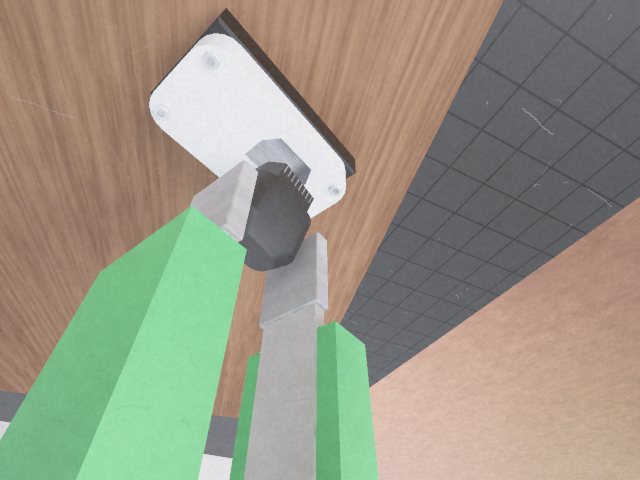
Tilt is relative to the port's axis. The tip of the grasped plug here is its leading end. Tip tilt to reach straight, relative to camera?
5° away from the camera.

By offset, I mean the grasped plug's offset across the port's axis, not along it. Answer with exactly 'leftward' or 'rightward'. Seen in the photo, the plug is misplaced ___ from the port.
rightward

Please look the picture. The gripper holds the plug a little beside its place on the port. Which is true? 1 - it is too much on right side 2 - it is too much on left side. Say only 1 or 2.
1

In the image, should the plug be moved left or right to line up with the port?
Left

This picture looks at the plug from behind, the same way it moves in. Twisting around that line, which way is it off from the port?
Clockwise.

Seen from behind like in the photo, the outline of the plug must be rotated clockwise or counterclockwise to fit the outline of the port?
counterclockwise

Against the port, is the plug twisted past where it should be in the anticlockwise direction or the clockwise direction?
clockwise

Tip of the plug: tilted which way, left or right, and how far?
15° to the right

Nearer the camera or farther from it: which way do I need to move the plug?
Nearer the camera.

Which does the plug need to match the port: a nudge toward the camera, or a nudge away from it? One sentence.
It needs a nudge toward the camera.
